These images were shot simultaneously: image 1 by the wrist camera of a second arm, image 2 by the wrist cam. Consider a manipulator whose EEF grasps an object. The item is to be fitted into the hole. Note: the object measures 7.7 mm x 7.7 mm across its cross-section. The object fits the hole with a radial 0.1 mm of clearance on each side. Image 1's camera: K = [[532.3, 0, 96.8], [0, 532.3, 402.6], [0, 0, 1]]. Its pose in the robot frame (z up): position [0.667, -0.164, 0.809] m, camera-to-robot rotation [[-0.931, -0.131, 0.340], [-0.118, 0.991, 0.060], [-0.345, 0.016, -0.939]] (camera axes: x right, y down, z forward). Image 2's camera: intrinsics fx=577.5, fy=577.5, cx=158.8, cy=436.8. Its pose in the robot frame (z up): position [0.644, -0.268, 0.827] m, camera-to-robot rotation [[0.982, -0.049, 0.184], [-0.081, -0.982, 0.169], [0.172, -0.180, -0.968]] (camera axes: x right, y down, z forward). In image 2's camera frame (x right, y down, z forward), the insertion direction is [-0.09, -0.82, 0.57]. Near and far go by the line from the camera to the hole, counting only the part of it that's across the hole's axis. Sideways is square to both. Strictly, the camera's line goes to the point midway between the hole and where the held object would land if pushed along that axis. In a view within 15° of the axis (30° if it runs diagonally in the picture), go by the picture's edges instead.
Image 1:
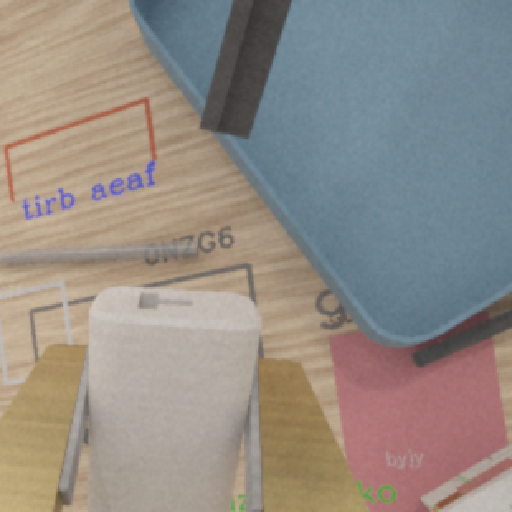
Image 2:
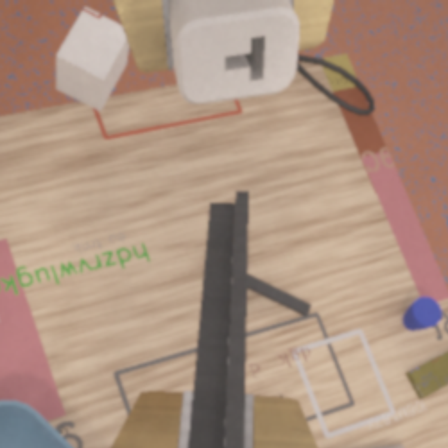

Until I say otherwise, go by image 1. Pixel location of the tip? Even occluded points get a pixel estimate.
(224,133)
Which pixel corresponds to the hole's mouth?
(165,301)
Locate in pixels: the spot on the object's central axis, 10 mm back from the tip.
(245,58)
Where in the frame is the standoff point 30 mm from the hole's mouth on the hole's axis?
(184,61)
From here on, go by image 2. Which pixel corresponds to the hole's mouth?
(244,61)
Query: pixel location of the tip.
(228,208)
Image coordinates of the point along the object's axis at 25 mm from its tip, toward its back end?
(224,287)
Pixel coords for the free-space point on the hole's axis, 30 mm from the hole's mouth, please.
(275,138)
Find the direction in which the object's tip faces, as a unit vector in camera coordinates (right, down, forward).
[0.10, -0.80, 0.59]
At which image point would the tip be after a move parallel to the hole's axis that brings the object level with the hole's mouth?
(213,150)
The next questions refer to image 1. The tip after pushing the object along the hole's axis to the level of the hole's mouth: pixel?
(208,274)
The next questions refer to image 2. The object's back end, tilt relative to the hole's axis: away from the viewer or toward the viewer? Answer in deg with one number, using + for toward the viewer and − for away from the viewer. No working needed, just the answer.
5
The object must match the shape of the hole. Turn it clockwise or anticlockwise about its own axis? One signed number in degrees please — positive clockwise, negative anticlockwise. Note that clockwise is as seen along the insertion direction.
-3
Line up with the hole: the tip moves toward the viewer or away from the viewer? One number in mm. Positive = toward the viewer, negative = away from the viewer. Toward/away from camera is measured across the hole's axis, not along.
14.8
